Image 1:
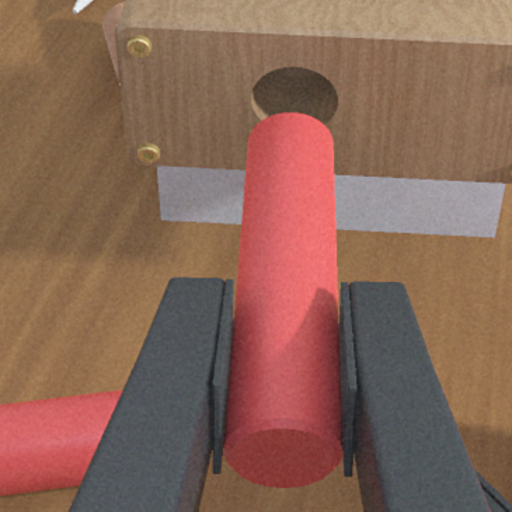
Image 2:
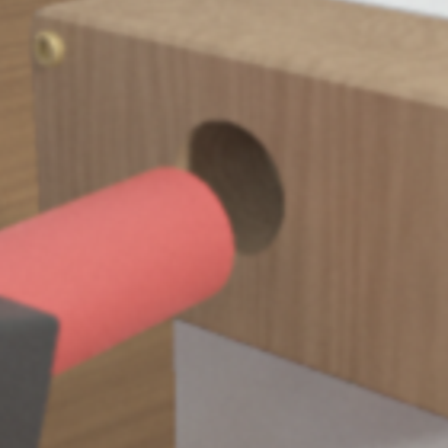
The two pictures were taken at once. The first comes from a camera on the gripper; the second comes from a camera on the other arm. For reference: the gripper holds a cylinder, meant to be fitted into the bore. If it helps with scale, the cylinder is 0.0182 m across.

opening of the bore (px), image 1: (294, 100)
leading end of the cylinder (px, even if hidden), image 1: (290, 141)
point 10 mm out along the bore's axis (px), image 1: (292, 132)
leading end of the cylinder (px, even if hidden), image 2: (183, 232)
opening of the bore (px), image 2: (228, 188)
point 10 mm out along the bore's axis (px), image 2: (179, 209)
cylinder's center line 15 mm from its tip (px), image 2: (106, 267)
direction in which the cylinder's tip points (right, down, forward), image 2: [0.61, -0.29, 0.73]
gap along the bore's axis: 9.0 mm
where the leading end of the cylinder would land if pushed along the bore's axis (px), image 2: (227, 213)
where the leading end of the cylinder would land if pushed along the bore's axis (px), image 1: (292, 113)
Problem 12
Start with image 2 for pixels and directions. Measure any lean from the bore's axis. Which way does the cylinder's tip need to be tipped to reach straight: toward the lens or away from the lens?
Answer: Toward the lens, by 2°.
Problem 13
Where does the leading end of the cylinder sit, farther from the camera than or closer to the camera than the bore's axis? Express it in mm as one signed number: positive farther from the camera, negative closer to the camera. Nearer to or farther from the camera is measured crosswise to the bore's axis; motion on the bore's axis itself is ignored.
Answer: 2.1
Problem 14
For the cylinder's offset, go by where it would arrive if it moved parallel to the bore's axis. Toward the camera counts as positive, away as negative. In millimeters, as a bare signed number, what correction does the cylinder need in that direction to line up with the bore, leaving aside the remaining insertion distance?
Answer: 2.1
